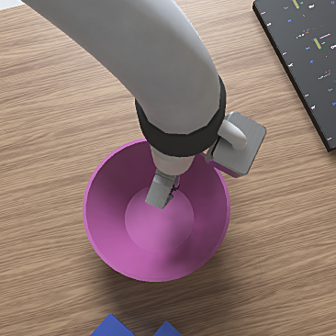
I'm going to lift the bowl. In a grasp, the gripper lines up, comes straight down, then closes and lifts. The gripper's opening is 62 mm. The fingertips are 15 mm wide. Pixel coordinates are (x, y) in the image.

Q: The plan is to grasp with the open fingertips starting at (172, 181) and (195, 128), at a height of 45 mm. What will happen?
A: It swings in the fingers, since they grip too far from its center of mass.
